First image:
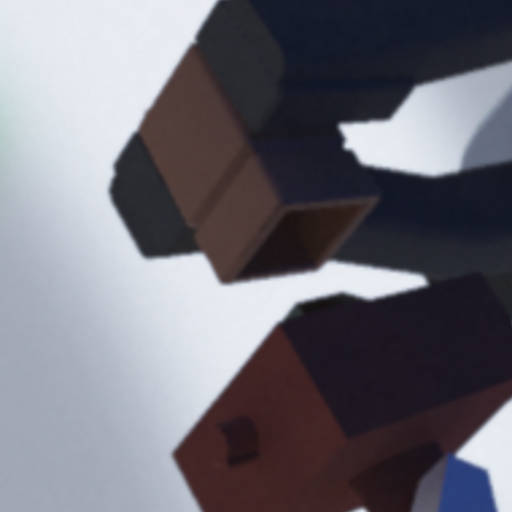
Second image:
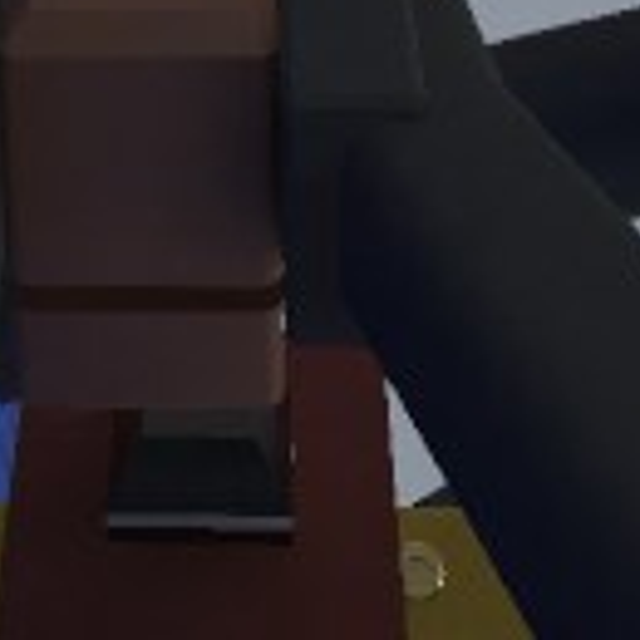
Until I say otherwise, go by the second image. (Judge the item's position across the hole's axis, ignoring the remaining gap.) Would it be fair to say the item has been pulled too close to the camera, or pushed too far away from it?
pushed
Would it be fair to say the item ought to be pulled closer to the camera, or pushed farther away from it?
pulled
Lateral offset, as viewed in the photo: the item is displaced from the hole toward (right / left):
Right
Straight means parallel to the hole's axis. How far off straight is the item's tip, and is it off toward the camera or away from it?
3°, away from the camera
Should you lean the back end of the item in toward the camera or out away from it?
away
